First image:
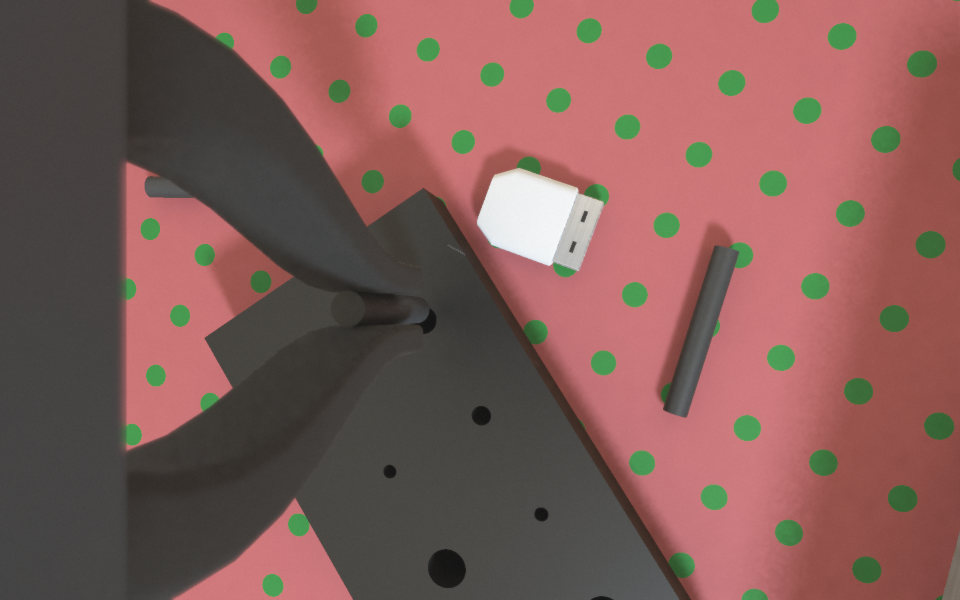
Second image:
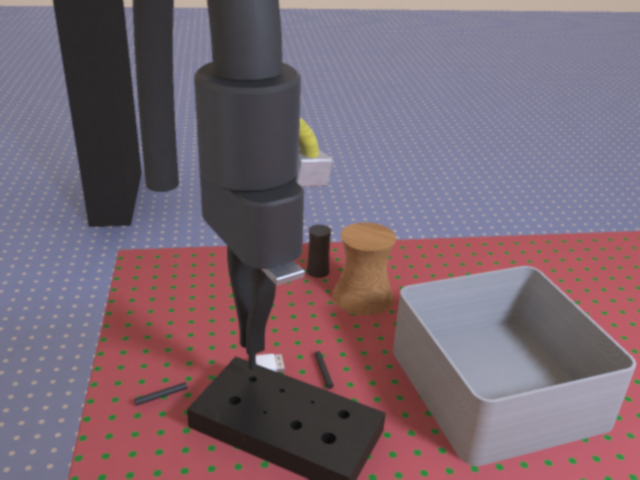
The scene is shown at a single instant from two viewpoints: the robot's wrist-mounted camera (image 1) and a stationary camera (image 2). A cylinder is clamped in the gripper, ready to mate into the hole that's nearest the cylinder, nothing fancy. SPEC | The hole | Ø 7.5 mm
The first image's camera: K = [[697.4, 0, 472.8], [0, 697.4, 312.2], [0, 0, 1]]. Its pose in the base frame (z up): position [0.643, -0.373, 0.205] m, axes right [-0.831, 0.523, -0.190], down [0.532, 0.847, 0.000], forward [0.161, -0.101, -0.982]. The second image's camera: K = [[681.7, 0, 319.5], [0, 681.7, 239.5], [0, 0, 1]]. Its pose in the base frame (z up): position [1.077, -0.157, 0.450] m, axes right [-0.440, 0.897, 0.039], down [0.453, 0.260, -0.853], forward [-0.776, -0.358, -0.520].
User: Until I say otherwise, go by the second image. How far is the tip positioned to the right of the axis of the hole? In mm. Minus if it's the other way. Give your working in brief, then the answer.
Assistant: Tip at (252, 367), hole at (252, 379)
Gap along the axis ≈ 11.4 mm
Pushed straight in, it lands at (252, 376)
Its miss has a component of 0.1 px left
Scale that way ≈ 1.12 px/mm
Offset = 0.1 / 1.12 = 0.1 mm
Final answer: -0.1
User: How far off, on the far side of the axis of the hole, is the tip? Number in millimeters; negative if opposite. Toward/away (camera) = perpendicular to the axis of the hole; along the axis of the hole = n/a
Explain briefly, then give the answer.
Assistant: The second image: tip at (252, 367), hole at (252, 379)
The first image: tip at (416, 309), hole at (423, 320)
Let g be the gap along the axis, d the offset away from the second image's camera, and s the offset to the right in the second image
s ≈ -0.1 mm
In the second image it looks 10.4 mm out along the axis: 0.73 g + 0.68 d = 10.4
In the first image it looks -2.7 mm across the axis (down is positive): -0.88 d + 0.48 s = -2.7
Solving: g = 11.4 mm, d = 3.0 mm
Final answer: +3.0
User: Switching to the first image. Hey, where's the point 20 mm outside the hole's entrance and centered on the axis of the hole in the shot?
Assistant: (401, 321)
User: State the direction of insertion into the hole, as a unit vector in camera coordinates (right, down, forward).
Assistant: [0.19, 0.00, 0.98]
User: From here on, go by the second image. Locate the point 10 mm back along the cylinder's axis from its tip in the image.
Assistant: (252, 358)
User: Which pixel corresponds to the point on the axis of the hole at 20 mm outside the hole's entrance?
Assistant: (252, 362)
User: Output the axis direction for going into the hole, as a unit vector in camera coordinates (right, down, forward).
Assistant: [-0.04, 0.85, 0.52]
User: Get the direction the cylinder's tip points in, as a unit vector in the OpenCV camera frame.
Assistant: [-0.04, 0.85, 0.52]
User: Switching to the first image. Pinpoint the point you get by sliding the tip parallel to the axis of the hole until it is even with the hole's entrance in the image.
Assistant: (427, 309)
